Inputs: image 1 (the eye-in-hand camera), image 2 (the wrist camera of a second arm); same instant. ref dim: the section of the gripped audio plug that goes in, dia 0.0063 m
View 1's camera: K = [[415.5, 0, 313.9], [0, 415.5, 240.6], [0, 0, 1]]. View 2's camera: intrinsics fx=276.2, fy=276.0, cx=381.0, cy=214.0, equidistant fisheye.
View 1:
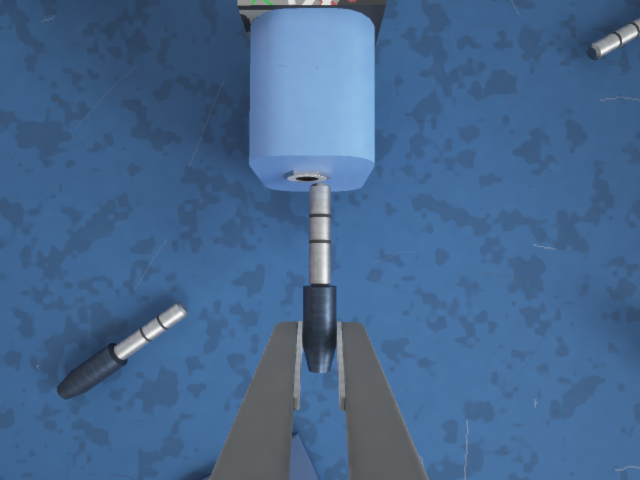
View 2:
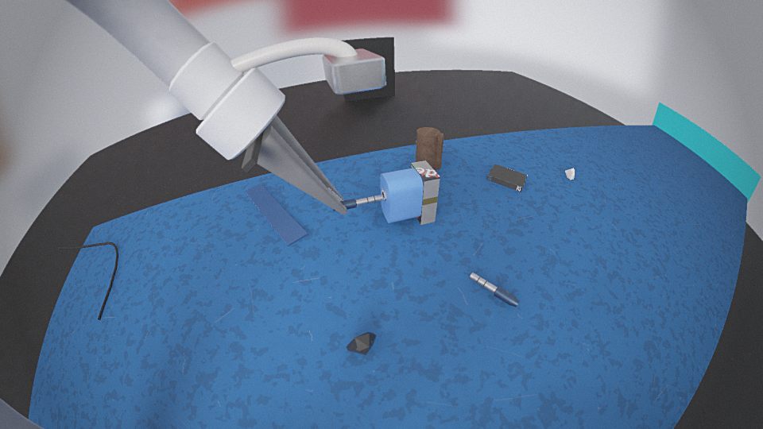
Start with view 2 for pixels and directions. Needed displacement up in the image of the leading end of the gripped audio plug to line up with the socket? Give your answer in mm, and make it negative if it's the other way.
2
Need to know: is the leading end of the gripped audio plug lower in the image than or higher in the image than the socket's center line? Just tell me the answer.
lower
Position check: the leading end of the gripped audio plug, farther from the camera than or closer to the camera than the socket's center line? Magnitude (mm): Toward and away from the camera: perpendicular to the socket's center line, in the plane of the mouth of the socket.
3 mm closer
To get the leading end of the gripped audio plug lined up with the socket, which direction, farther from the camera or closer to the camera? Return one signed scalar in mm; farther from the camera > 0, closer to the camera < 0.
3
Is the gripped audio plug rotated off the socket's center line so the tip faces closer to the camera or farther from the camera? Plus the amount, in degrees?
0 degrees
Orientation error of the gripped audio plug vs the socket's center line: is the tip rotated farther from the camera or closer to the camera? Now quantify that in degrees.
0 degrees
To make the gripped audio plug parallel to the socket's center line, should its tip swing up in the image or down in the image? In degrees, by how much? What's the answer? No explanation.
0 degrees
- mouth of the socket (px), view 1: [307, 178]
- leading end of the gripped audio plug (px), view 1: [320, 184]
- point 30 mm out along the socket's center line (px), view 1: [306, 280]
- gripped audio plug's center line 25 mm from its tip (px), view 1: [319, 269]
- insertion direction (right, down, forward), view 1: [0.00, -1.00, 0.04]
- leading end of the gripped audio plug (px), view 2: [382, 197]
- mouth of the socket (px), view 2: [383, 195]
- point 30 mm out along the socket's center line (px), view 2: [356, 200]
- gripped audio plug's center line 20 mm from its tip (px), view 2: [364, 201]
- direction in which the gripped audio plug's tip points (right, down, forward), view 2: [0.96, -0.21, 0.20]
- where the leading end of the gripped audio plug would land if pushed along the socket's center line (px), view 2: [384, 197]
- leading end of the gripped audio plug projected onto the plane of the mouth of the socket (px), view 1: [320, 178]
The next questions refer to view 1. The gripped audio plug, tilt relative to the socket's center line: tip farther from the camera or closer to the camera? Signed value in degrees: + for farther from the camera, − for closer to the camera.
0
